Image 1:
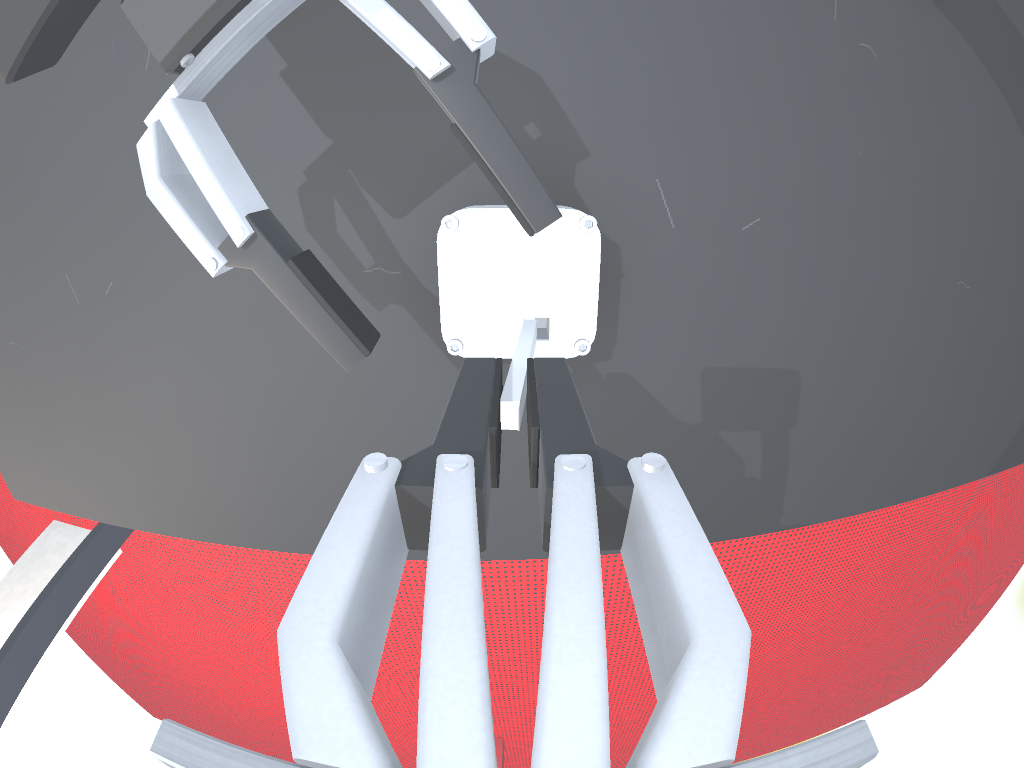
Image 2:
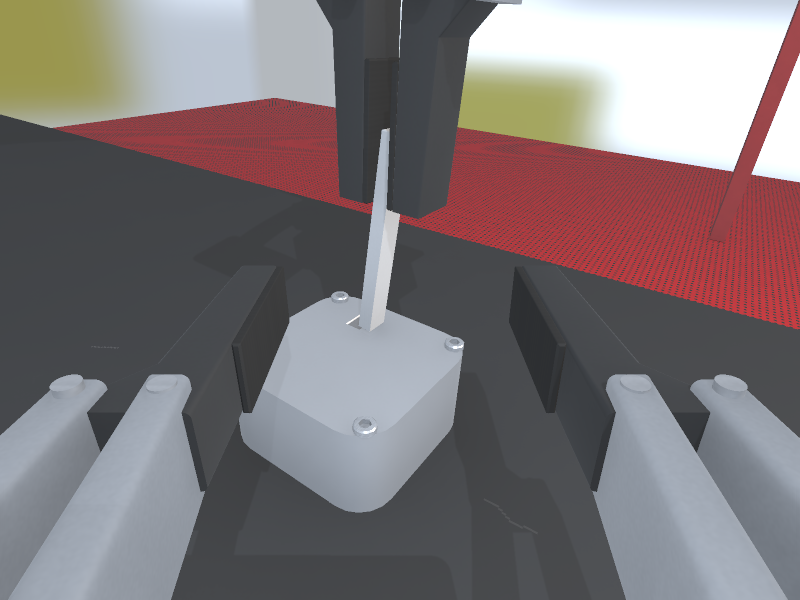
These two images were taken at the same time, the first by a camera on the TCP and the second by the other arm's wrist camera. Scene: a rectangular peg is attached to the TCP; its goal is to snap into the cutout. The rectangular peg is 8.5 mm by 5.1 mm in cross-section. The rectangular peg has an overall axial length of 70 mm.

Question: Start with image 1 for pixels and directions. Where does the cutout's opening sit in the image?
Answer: (542, 329)

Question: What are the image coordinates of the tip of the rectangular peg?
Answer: (530, 329)

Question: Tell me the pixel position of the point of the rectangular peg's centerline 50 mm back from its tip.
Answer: (517, 382)

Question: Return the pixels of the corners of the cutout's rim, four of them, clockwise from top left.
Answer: (535, 318), (549, 318), (549, 339), (535, 339)

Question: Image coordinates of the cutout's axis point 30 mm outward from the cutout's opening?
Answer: (547, 356)

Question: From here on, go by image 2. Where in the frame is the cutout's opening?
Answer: (361, 320)

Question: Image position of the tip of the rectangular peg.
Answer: (371, 324)

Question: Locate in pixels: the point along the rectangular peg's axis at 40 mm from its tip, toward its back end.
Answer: (384, 224)

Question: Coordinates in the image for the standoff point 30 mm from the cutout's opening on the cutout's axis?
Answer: (361, 246)

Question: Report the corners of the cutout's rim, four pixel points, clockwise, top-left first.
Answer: (347, 323), (362, 313), (374, 318), (359, 328)

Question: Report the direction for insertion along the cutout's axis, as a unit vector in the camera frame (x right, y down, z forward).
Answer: [-0.05, 0.87, 0.50]

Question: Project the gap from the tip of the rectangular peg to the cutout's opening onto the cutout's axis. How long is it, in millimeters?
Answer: 0.4 mm

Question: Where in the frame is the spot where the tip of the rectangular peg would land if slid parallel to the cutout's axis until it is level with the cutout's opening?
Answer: (371, 325)

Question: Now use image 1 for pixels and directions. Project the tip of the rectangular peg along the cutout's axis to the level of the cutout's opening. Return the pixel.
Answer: (530, 329)

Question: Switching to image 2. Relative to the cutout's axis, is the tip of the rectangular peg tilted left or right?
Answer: left

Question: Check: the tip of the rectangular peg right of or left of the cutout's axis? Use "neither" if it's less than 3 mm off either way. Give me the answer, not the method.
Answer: right

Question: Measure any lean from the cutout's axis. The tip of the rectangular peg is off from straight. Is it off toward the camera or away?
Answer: away

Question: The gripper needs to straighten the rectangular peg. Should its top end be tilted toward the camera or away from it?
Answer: away

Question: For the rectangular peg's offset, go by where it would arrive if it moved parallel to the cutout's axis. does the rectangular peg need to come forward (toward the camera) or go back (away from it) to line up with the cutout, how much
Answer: back, 3.0 mm

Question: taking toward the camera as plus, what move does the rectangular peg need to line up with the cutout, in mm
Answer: -3.0 mm

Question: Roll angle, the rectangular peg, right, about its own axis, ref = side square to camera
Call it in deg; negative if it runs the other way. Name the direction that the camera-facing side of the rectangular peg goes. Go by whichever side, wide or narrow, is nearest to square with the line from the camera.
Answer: -33
